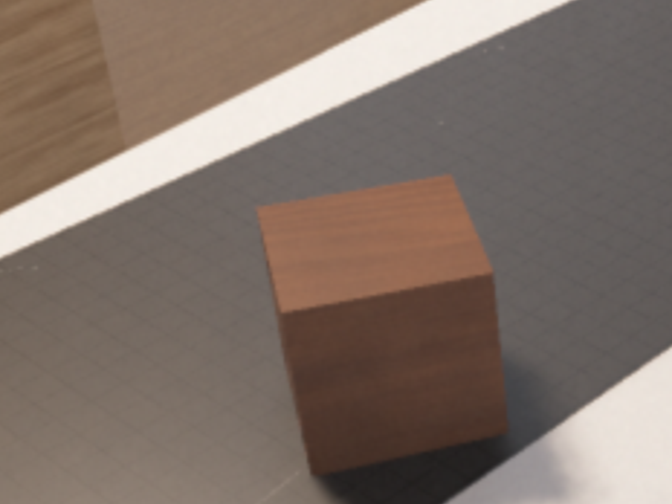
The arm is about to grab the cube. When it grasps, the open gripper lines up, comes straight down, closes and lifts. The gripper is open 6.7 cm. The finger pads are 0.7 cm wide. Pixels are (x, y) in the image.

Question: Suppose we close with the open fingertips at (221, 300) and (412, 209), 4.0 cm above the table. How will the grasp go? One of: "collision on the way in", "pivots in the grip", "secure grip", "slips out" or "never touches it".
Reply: slips out
